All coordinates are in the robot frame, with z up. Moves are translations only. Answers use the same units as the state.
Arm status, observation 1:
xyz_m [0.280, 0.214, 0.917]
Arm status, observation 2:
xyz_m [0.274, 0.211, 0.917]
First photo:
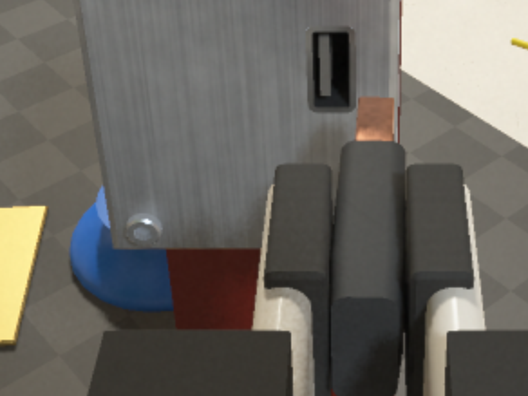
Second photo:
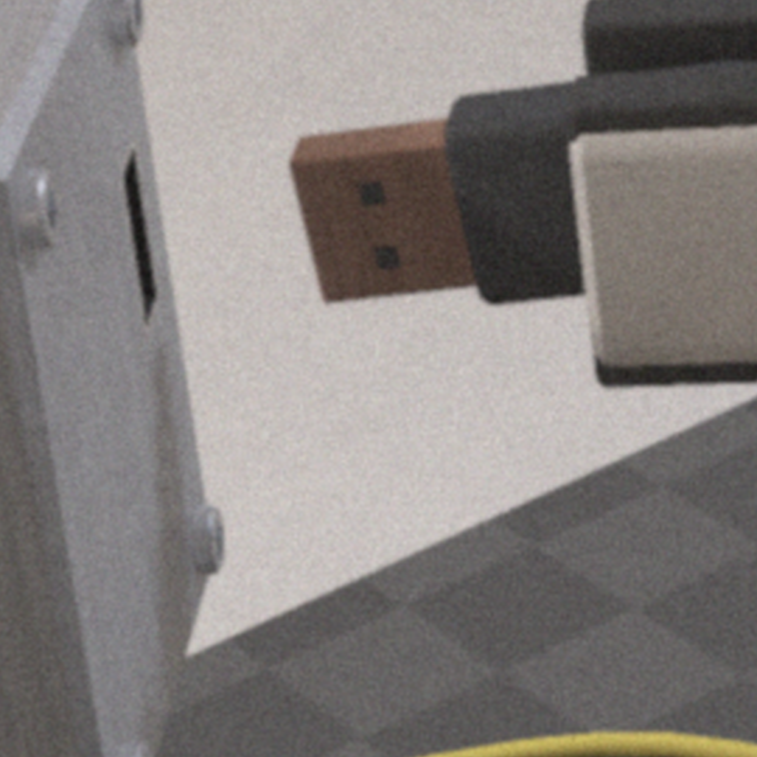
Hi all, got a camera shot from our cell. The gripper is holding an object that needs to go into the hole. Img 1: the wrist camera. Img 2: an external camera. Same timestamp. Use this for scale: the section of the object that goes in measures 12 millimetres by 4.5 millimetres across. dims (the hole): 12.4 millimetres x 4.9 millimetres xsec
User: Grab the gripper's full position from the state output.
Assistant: [0.274, 0.211, 0.917]

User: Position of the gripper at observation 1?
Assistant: [0.280, 0.214, 0.917]
